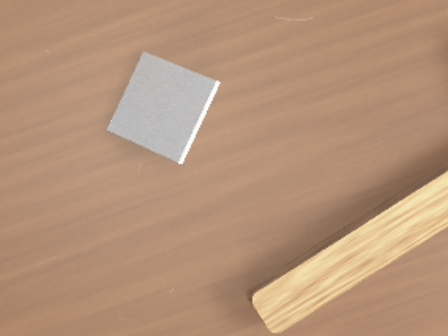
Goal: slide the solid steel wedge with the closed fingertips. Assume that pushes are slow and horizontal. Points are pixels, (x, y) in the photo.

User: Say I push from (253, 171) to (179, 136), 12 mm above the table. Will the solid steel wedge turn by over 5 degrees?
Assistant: Yes.
